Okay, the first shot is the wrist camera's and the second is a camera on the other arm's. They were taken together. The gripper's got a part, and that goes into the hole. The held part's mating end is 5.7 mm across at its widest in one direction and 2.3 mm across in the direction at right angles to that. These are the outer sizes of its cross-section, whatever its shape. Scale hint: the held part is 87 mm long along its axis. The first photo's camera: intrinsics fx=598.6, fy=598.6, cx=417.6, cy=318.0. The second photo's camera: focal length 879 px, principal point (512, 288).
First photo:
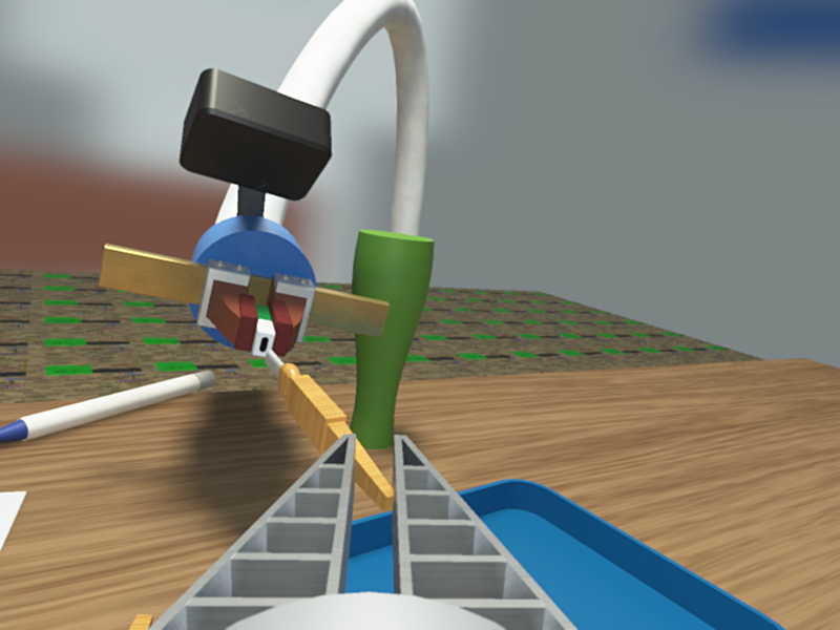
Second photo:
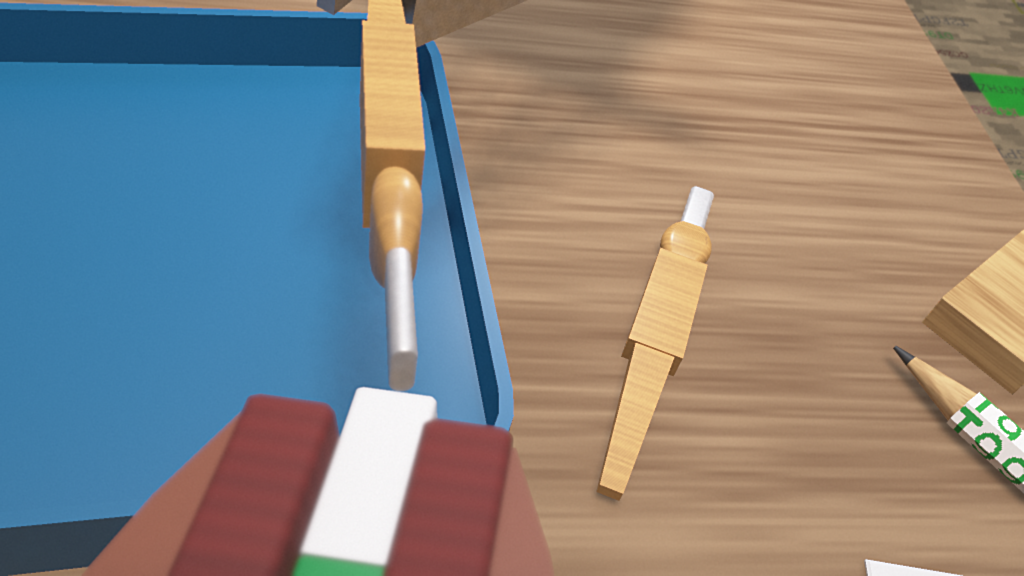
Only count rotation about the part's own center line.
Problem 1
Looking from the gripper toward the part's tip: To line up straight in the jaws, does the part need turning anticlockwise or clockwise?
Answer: anticlockwise
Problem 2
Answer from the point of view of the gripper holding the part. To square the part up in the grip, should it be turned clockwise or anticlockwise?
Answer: anticlockwise
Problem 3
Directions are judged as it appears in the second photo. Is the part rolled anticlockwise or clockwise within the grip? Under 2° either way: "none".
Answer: anticlockwise
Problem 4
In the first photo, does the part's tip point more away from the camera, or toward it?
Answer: away
